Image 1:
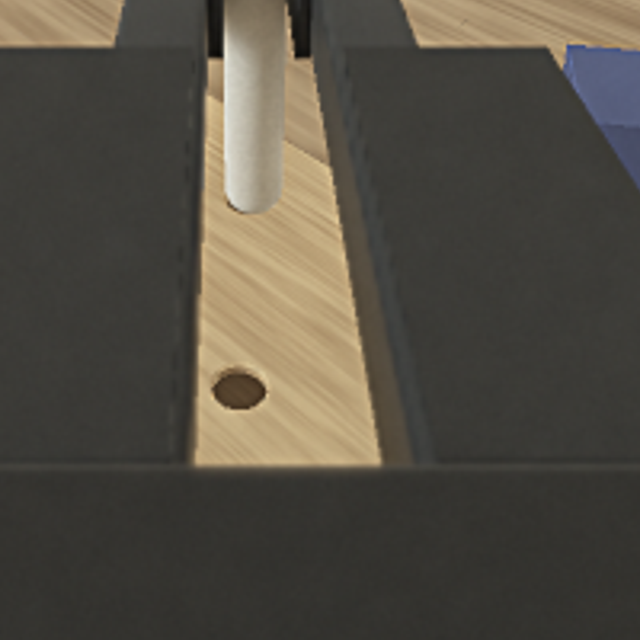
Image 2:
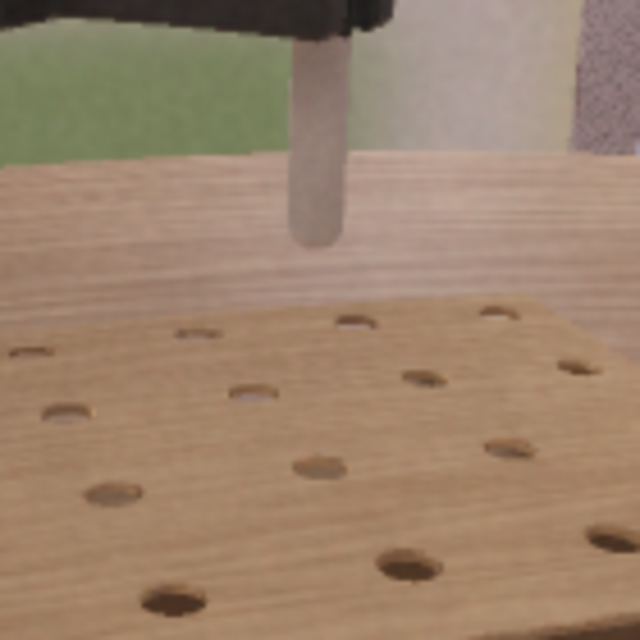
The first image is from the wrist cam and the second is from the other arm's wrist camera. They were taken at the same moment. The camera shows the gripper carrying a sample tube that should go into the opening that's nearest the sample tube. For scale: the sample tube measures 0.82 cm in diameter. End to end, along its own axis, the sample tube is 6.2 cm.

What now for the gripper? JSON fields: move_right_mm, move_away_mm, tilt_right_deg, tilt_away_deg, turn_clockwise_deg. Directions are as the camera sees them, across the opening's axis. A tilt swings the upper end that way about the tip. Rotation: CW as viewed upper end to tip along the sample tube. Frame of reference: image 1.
{"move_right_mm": -1.8, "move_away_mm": 2.0, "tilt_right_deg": 0, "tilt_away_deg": 0, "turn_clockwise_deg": 0}
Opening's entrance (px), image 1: (239, 385)
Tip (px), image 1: (253, 207)
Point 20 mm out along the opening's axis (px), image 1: (240, 285)
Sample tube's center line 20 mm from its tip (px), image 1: (254, 86)
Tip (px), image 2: (314, 248)
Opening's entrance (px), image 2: (321, 468)
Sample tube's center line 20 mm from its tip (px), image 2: (319, 115)
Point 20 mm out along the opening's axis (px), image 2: (327, 348)
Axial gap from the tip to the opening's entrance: 35.9 mm
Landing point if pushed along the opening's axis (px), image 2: (304, 469)
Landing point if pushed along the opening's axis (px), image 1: (251, 396)
